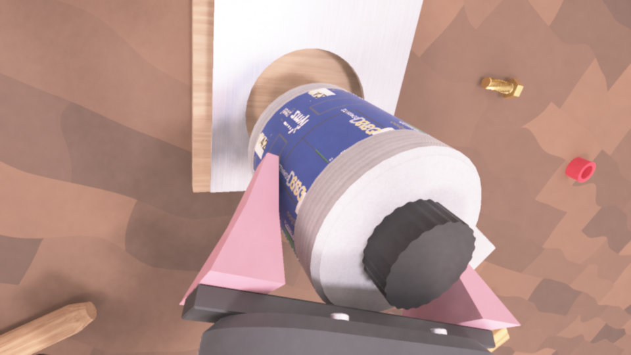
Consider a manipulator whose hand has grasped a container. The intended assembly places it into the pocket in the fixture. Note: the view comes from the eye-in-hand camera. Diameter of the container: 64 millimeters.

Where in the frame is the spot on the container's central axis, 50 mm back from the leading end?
(362, 199)
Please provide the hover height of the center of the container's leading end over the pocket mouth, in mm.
14.4 mm
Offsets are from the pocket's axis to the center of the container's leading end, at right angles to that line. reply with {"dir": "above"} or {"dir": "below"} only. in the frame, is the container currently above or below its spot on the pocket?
{"dir": "below"}
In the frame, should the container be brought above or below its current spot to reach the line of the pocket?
Above
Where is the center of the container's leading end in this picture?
(310, 147)
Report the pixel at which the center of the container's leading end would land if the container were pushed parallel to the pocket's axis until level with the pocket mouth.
(301, 136)
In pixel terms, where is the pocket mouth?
(308, 114)
